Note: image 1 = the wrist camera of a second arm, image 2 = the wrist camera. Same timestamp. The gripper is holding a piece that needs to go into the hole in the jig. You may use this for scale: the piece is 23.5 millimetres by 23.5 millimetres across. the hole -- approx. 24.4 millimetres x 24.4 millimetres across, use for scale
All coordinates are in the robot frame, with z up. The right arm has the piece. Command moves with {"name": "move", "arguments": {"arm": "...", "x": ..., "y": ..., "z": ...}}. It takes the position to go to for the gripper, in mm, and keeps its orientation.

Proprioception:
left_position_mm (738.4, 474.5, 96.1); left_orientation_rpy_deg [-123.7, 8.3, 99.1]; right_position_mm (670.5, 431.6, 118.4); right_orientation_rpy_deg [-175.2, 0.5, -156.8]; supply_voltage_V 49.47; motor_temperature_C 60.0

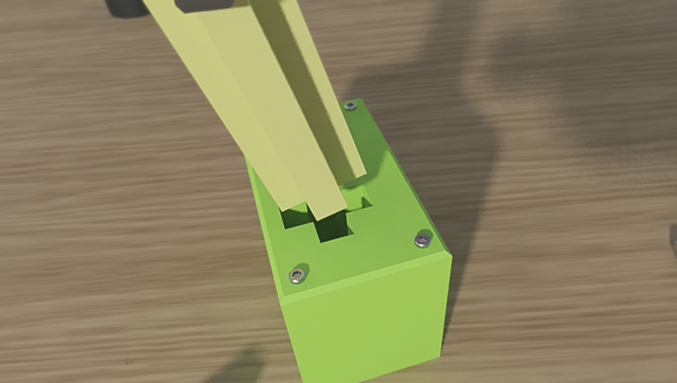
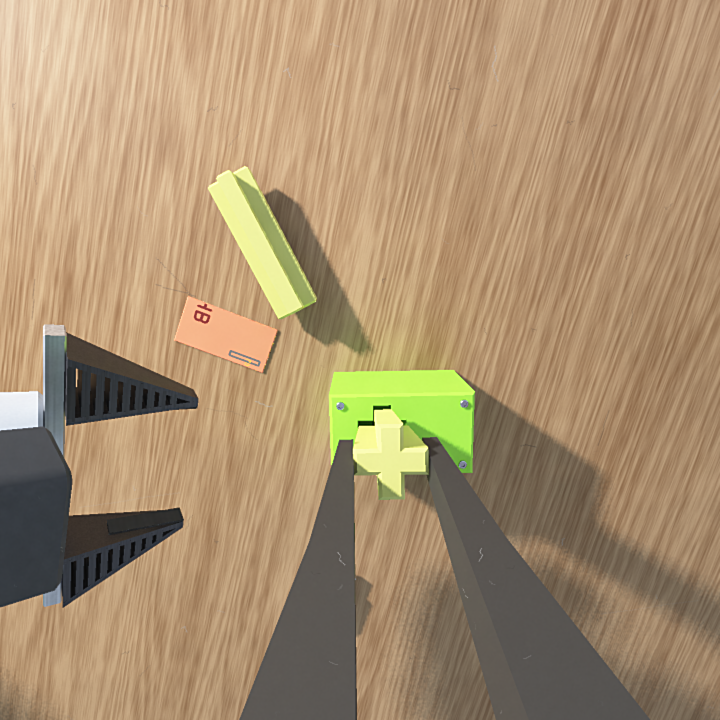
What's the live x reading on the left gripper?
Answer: 738.4
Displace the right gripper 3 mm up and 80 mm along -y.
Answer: {"name": "move", "arguments": {"arm": "right", "x": 670.5, "y": 351.6, "z": 121.4}}
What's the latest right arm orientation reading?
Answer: [-175.2, 0.5, -156.8]
